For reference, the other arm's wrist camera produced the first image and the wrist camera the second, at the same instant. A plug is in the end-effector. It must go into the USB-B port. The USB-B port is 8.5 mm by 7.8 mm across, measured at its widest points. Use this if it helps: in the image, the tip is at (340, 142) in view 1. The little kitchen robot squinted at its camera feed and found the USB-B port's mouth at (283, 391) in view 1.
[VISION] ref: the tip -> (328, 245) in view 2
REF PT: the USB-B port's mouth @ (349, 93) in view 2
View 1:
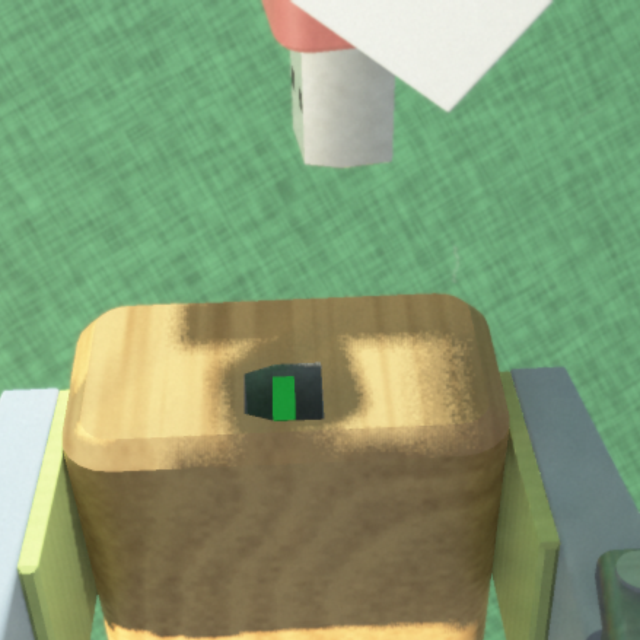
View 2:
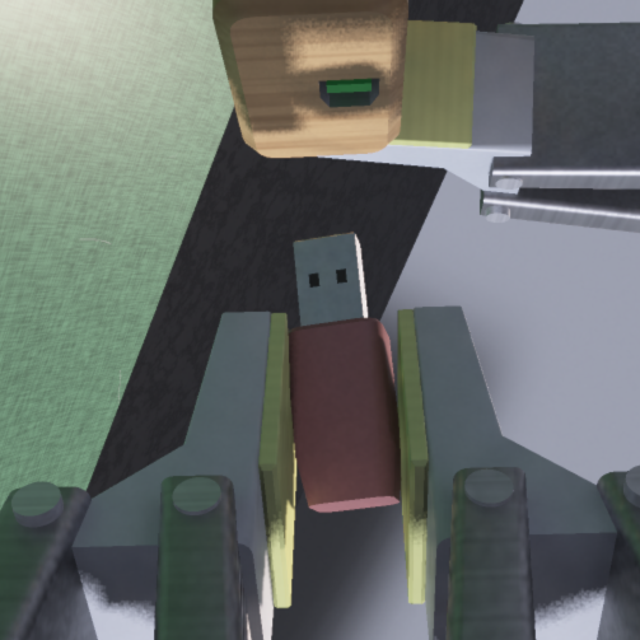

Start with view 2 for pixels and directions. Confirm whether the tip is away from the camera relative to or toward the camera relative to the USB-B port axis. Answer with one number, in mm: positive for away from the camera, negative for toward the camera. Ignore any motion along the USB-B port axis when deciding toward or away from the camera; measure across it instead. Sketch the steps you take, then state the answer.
View 2: tip at (328, 245), USB-B port at (349, 93)
View 1: tip at (340, 142), USB-B port at (283, 391)
Let g be the gap along the axis, d the offset away from view 2's camera, and s the offset to the right in view 2
s ≈ -3.8 mm
In view 2 it looks 19.1 mm out along the axis: 0.88 g + 0.48 d + 0.01 s = 19.1
In view 1 it looks 6.2 mm across the axis (right is positive): -1.0 d - 0.03 s = 6.2
Solving: g = 25.1 mm, d = -6.1 mm
=> -6.1
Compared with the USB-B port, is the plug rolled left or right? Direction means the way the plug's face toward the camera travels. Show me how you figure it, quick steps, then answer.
Across its tip, its midline runs from (299, 250) to (358, 241)
Matched to the USB-B port, that would run from (298, 248) to (359, 242)
So it's rolled about 9° left
=> Left
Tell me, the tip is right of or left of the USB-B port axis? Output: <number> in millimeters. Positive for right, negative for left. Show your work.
Tip at (328, 245), USB-B port at (349, 93)
Gap along the axis ≈ 25.2 mm
Pushed straight in, it lands at (321, 72)
Its miss has a component of 27.1 px left
Scale that way ≈ 7.16 px/mm
Offset = 27.1 / 7.16 = 3.8 mm
=> -3.8
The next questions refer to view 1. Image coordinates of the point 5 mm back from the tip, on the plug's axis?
(340, 91)
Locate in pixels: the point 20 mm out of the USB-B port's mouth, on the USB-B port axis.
(273, 220)
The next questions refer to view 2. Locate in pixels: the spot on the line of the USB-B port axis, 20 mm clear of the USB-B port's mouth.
(356, 224)
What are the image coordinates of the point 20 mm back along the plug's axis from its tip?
(343, 394)
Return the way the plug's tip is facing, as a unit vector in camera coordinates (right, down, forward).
[-0.10, -0.96, 0.24]
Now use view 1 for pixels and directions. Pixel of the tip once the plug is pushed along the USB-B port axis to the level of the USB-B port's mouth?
(343, 364)
